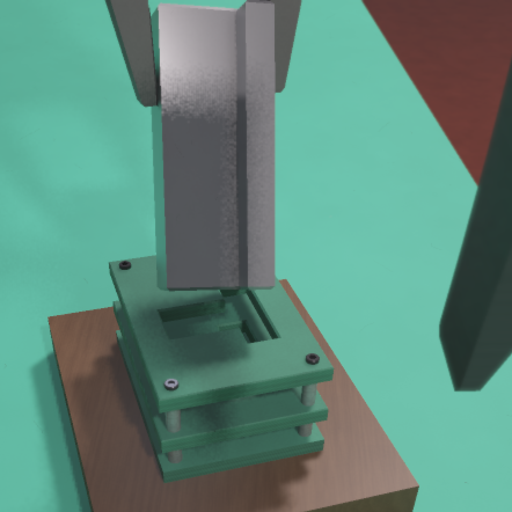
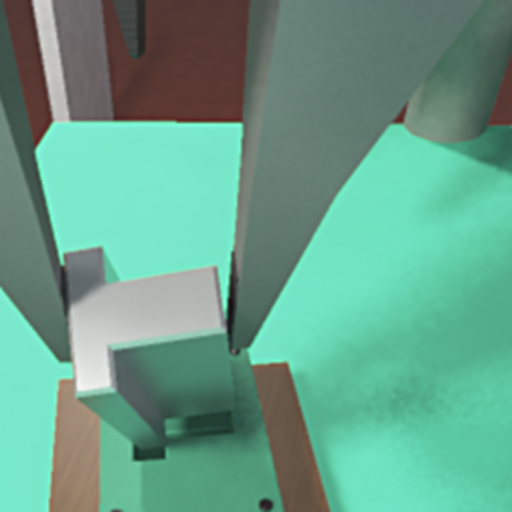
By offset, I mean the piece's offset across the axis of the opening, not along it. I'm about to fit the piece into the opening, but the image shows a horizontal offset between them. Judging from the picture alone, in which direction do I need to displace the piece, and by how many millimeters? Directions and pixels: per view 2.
Left, 1 mm.
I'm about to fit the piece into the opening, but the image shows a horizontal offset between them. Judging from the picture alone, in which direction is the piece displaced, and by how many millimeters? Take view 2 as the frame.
Right, 1 mm.
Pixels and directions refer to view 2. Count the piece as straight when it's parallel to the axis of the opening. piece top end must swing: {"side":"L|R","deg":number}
{"side":"R","deg":6}
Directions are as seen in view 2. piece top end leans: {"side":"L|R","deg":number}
{"side":"L","deg":6}
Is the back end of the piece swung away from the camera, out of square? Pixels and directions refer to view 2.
No
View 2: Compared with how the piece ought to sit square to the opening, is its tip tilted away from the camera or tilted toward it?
Away from the camera
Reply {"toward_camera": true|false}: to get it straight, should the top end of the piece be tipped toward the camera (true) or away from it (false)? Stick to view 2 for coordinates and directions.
{"toward_camera": false}
